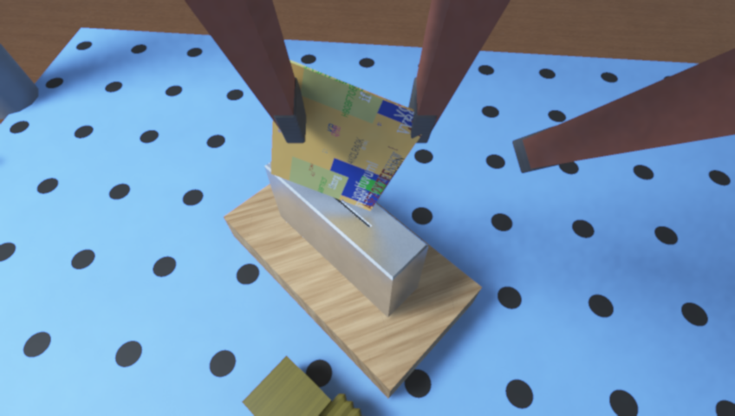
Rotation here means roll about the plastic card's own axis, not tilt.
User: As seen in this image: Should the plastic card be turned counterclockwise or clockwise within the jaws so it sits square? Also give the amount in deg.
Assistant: counterclockwise, 17°
